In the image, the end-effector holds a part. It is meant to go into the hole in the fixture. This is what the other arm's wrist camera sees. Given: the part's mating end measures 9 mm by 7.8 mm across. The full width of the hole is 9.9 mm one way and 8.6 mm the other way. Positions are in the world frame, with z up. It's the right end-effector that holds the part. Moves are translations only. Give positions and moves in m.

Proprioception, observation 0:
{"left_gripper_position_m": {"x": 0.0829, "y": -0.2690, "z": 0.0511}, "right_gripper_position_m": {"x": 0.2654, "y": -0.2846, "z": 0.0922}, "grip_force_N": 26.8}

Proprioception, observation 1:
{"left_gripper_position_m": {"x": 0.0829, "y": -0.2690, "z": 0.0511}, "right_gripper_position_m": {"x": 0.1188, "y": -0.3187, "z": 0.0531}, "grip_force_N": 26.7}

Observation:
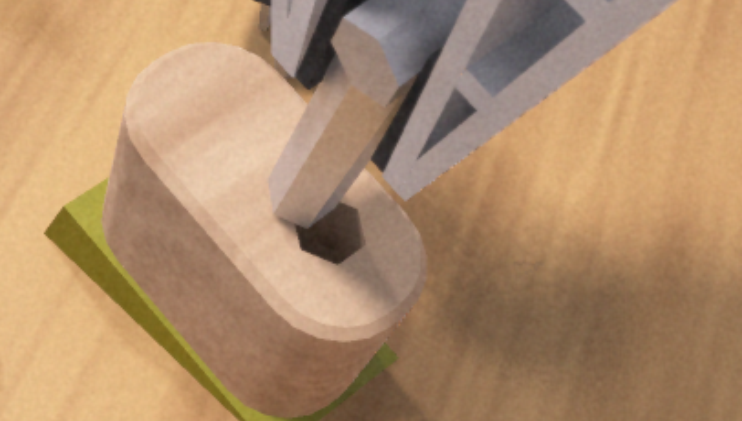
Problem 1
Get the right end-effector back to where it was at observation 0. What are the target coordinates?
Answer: {"x": 0.2654, "y": -0.2846, "z": 0.0922}
